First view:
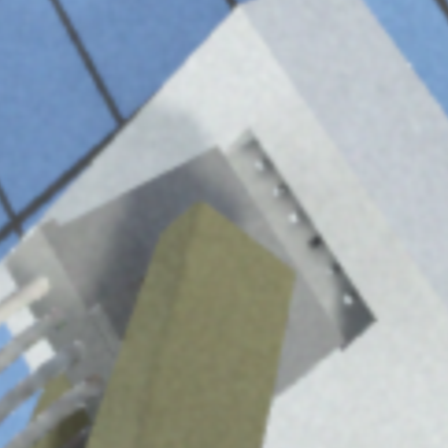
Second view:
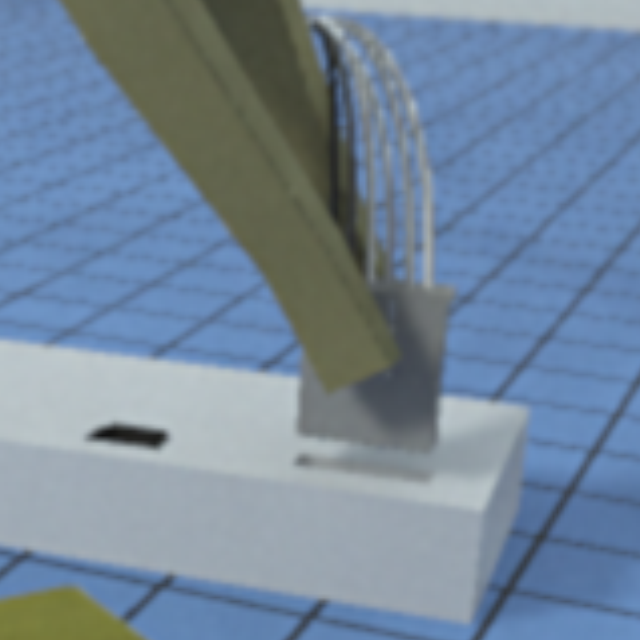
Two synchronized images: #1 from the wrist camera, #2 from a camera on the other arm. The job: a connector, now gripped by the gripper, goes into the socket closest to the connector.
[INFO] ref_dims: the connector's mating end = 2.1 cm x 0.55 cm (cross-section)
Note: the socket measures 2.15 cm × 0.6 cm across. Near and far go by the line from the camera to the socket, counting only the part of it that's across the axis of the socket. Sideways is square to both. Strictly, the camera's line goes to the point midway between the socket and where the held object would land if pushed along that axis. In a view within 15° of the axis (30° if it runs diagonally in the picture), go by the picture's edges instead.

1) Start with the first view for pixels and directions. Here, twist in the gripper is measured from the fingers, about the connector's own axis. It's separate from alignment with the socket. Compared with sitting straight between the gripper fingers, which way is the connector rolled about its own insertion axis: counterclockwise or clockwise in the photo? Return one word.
counterclockwise
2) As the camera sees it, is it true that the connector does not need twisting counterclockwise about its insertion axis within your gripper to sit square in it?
Yes
